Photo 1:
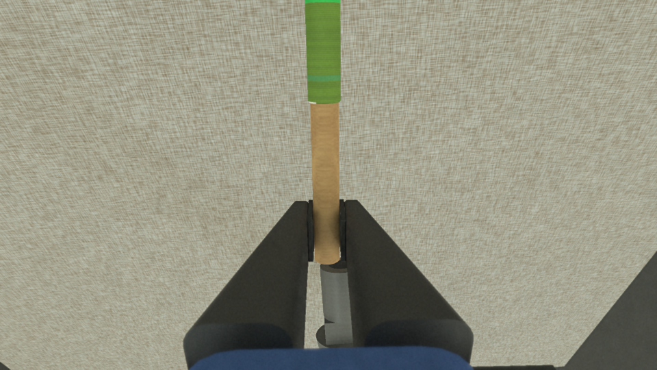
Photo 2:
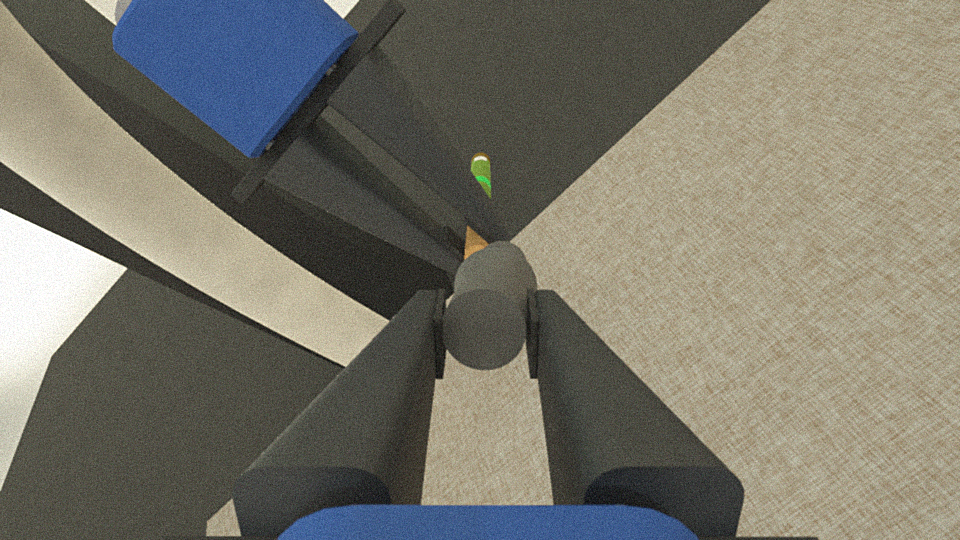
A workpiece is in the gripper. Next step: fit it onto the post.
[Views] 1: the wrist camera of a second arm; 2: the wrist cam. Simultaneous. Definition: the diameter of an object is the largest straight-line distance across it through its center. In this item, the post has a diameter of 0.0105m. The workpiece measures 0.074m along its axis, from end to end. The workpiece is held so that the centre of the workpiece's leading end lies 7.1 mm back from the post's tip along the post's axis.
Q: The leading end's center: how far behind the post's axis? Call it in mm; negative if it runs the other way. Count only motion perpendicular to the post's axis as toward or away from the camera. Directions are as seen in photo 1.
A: 7
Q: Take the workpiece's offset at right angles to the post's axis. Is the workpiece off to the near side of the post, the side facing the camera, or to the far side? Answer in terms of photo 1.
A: far
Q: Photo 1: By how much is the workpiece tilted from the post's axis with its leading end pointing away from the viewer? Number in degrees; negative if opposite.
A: 10
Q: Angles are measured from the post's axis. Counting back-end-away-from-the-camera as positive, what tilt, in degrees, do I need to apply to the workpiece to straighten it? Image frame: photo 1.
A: 10 degrees
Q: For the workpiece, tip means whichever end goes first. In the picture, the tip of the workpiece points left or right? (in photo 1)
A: left
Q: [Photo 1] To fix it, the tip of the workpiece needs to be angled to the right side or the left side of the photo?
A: It needs to be angled to the right side.
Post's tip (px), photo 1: [327, 258]
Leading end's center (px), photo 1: [341, 264]
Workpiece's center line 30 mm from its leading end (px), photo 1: [345, 328]
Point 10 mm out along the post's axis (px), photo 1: [327, 279]
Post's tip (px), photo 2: [477, 257]
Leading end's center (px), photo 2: [502, 265]
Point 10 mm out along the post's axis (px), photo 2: [477, 267]
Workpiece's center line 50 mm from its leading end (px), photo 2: [491, 303]
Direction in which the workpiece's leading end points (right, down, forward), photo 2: [0.10, -0.23, 0.97]
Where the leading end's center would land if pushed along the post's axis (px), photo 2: [501, 258]
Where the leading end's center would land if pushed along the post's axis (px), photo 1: [341, 249]
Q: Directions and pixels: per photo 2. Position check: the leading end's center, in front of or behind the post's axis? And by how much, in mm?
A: Behind, 1 mm
